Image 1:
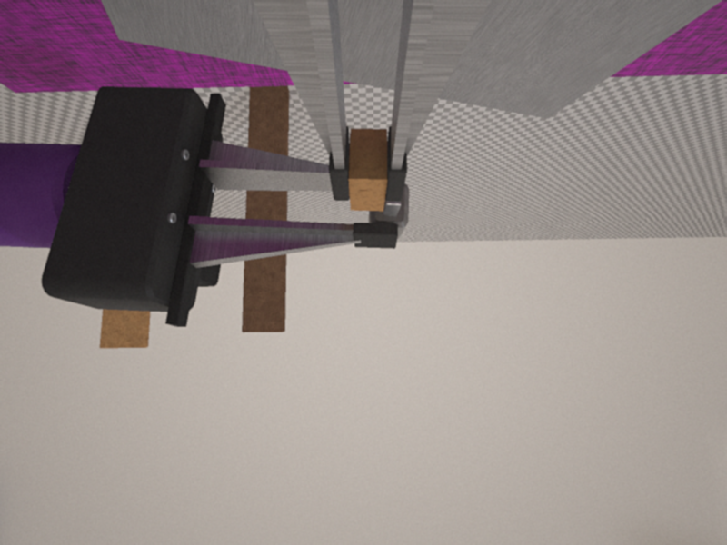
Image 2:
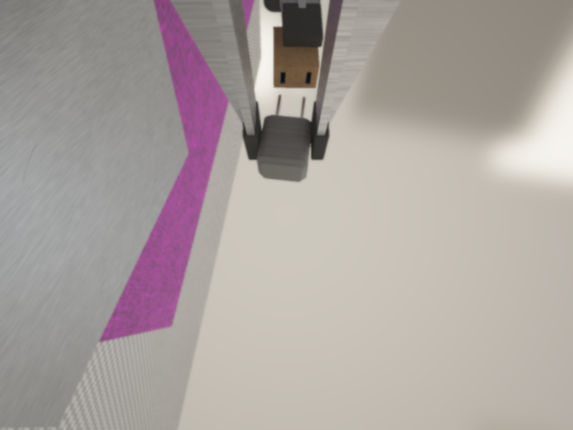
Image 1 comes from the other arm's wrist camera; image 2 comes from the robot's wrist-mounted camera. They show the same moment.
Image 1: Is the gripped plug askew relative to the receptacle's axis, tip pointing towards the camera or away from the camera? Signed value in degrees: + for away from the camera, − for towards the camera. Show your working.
Tip at (394,189)
30 mm back along its center line: (387,211)
If it were straight, that would be at (389,218)
The difference has a component of 6.8 px away from the camera
At about 1.73 px/mm, that's 6.8 / 1.73 = 3.9 mm
Its tail end leans asin(3.9 / 30) = 7° that way, so its tip points towards the camera
=> -7
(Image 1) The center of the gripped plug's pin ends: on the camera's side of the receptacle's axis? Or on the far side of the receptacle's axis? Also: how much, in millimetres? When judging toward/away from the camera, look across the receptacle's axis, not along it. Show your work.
Image 1: tip at (394,189), receptacle at (367,188)
Image 2: tip at (292,99), receptacle at (295,78)
Let g be the gap along the axis, d the offset away from image 1's camera, and s the offset to the right in image 1
s ≈ 12.0 mm
In image 1 it looks 0.1 mm out along the axis: 0.5 g - 0.87 d + 0.06 s = 0.1
In image 2 it looks 10.2 mm out along the axis: 0.72 g + 0.7 s = 10.2
Solving: g = 2.5 mm, d = 2.1 mm
=> 2.1 mm to the far side
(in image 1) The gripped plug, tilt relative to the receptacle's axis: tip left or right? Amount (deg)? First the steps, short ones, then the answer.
Tip at (394,189)
30 mm back along its center line: (387,211)
If it were straight, that would be at (389,218)
The difference has a component of 2.4 px left
At about 1.9 px/mm, that's 2.4 / 1.9 = 1.3 mm
Its tail end leans asin(1.3 / 30) = 2° that way, so its tip points right
=> 2° right
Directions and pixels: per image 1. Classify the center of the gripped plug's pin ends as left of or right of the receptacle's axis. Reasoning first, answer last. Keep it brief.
Tip at (394,189), receptacle at (367,188)
Gap along the axis ≈ 2.6 mm
Pushed straight in, it lands at (394,186)
Its miss has a component of 27.3 px right
Scale that way ≈ 2.27 px/mm
Offset = 27.3 / 2.27 = 12.0 mm
=> Right
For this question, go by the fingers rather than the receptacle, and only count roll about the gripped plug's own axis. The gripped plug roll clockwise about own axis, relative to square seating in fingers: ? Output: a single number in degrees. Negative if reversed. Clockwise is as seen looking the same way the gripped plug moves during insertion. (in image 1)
0
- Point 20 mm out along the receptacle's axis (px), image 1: (366,209)
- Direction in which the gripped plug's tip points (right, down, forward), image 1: [0.03, -0.16, -0.99]
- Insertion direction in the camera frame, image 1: [0.01, -0.29, -0.96]
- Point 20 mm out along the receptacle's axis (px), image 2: (296,111)
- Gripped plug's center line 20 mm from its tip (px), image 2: (287,130)
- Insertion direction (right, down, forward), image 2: [-0.02, -0.95, 0.33]
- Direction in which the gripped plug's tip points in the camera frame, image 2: [0.12, -0.93, 0.36]
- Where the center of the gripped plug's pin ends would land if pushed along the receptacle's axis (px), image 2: (291,95)
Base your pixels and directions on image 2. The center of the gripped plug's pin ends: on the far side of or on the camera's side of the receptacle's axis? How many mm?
12.0 mm to the far side
